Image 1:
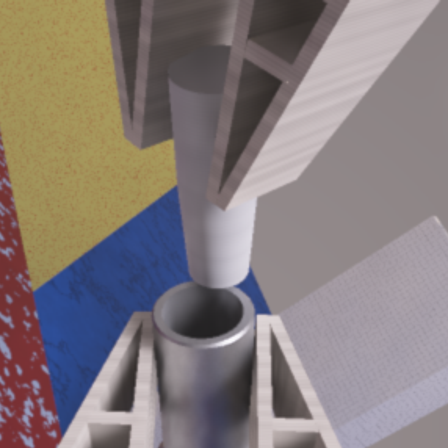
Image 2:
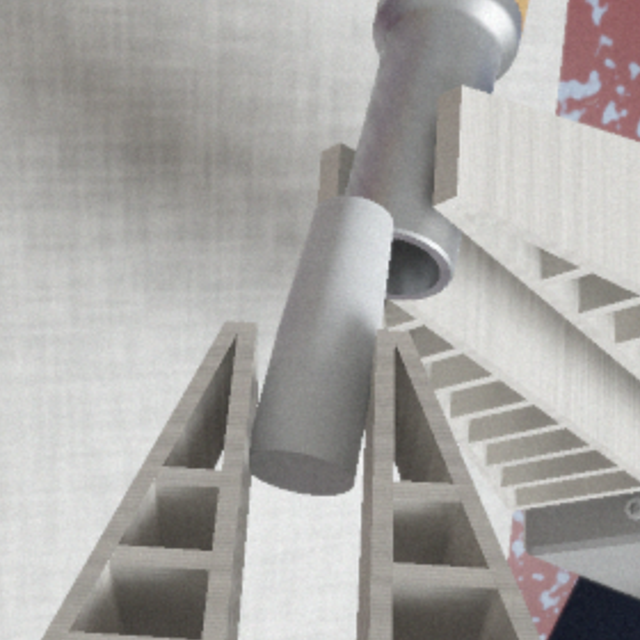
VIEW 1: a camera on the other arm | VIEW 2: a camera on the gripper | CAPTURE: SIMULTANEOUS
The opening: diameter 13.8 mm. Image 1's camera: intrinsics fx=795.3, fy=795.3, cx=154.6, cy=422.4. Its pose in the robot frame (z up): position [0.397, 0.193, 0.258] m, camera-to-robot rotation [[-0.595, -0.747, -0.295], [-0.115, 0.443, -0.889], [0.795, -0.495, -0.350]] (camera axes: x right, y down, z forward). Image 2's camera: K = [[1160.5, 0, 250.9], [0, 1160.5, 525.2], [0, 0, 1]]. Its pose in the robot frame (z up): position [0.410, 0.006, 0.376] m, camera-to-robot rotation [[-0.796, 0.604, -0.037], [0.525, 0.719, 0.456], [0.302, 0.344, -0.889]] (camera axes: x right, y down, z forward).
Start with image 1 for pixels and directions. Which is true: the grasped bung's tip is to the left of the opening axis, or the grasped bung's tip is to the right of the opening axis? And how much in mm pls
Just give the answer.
right, 3 mm

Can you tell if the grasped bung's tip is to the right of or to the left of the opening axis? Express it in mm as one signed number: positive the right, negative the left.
+3

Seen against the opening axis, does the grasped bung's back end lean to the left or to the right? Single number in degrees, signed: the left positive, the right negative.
0

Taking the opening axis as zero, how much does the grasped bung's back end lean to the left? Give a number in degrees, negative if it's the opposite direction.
0

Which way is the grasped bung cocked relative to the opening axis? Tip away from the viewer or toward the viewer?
away

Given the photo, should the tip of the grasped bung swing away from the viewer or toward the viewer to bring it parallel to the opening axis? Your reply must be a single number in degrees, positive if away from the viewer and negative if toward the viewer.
-2

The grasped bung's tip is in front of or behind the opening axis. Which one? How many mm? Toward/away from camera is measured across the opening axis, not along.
behind, 11 mm
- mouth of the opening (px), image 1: (202, 311)
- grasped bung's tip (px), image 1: (218, 268)
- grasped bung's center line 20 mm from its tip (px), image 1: (217, 169)
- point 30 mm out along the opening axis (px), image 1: (198, 147)
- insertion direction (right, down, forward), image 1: [0.07, 0.66, 0.75]
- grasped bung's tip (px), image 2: (353, 220)
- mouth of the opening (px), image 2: (390, 267)
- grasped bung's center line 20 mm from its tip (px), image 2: (324, 355)
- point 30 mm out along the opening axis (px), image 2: (344, 460)
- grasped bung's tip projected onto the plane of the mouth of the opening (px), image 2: (354, 217)
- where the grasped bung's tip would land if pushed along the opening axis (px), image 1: (218, 270)
